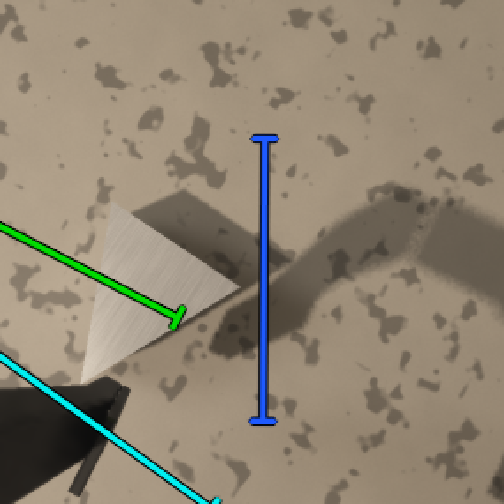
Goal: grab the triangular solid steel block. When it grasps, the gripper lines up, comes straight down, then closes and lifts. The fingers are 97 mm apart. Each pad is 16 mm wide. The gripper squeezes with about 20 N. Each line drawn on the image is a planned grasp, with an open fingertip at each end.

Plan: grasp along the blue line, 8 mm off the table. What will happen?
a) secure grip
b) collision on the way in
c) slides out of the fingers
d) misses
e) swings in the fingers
d
